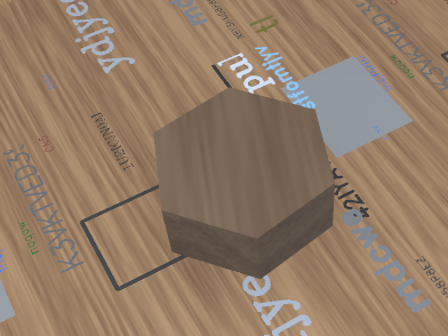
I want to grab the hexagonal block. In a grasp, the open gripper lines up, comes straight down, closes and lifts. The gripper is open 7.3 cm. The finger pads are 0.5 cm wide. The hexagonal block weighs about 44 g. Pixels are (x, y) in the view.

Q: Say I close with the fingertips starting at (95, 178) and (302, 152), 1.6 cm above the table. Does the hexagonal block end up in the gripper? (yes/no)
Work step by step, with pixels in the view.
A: Way in: a finger hits the hexagonal block at (319, 140).
Answer: no
